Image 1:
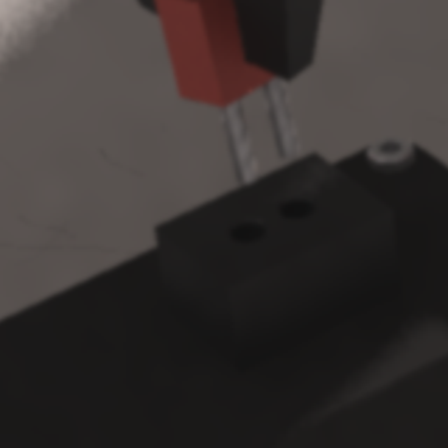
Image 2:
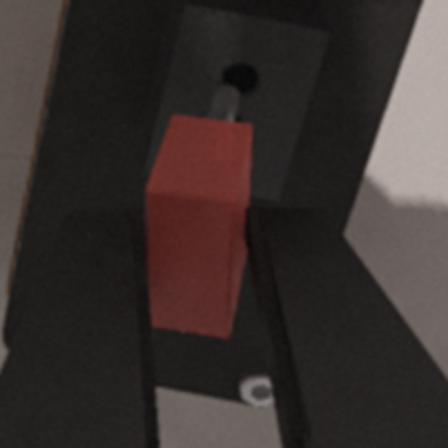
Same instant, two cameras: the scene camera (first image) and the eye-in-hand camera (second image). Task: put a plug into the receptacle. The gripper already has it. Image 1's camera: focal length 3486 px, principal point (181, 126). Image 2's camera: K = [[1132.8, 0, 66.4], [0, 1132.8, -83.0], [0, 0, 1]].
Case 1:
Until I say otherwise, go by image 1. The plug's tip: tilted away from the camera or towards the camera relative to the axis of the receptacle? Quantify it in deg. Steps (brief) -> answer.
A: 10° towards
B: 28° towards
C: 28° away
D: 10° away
If it were straight, the plug would be seen about 56° from end-on
It's seen about 66° from end-on
Its tail end leans 66 - 56 = 10° away from the camera, so its tip points towards the camera
So: A

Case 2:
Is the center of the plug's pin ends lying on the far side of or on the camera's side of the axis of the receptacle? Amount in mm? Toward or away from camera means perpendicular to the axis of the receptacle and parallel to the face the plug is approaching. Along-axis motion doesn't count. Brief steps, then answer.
Image 1: tip at (268, 165), receptacle at (272, 218)
Image 2: tip at (226, 124), receptacle at (233, 106)
Let g be the gap along the axis, d the offset away from image 1's camera, and s the offset to the right in image 1
s ≈ 0.4 mm
In image 1 it looks 7.2 mm out along the axis: 0.82 g + 0.58 d = 7.2
In image 2 it looks 2.2 mm out along the axis: 0.53 g - 0.64 d - 0.56 s = 2.2
Solving: g = 7.2 mm, d = 2.2 mm
So: 2.2 mm to the far side

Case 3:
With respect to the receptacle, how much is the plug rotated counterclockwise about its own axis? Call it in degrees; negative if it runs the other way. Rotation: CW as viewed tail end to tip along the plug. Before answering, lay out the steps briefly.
Across its tip, its midline runs from (240, 183) to (296, 148)
Matched to the receptacle, that would run from (235, 181) to (301, 150)
So it's rolled about 12° counterclockwise
So: 12

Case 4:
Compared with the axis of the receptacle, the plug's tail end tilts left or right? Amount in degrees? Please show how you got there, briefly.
Tip at (268, 165)
20 mm back along its center line: (236, 33)
If it were straight, that would be at (252, 42)
The difference has a component of 14.7 px left
At about 7.47 px/mm, that's 14.7 / 7.47 = 2.0 mm
Its tail end leans asin(2.0 / 20) = 6° that way, so its tip points right
So: 6° left
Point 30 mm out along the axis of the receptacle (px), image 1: (248, 34)
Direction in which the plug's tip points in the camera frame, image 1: [0.23, 0.89, 0.40]
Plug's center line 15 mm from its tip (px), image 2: (208, 189)
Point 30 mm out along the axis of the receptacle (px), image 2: (251, 253)
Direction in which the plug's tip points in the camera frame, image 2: [0.26, -0.34, 0.90]
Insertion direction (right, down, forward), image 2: [0.07, -0.38, 0.92]
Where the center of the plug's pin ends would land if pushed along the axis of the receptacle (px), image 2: (223, 94)
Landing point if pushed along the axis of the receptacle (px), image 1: (274, 208)

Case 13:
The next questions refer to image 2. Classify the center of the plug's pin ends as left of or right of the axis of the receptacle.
Left

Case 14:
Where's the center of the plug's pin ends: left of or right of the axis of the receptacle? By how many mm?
1.2 mm left

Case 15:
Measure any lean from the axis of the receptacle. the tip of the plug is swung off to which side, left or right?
right

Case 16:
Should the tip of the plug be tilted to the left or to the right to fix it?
The tip should be tilted to the left.
